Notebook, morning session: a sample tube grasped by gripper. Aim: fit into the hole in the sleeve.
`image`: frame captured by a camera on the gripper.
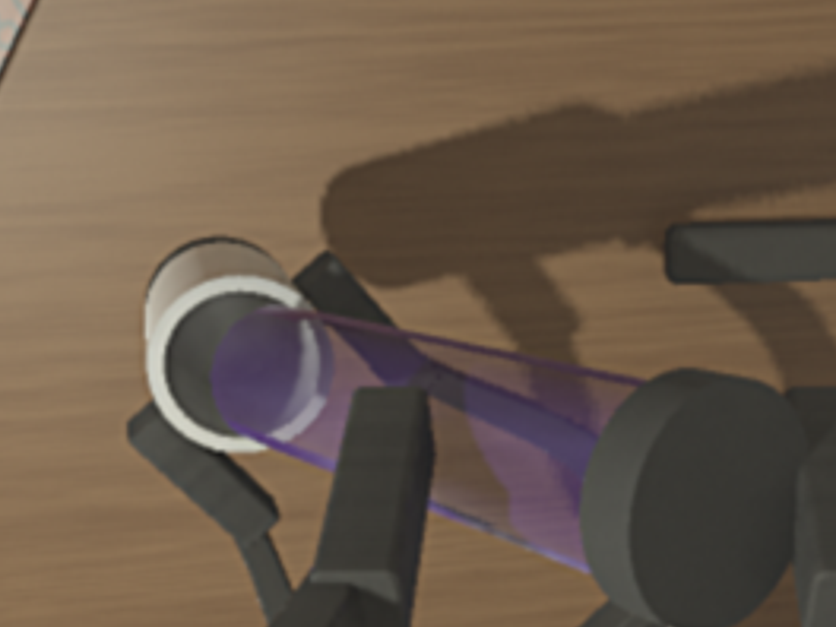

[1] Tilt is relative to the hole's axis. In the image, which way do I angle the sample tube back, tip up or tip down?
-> Tip up
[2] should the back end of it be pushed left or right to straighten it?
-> left
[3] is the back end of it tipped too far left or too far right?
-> right
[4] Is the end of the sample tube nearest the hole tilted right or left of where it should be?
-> left
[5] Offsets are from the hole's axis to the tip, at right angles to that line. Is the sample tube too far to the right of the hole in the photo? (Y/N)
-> Y
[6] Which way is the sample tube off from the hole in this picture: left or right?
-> right
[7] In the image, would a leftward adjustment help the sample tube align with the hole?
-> Yes
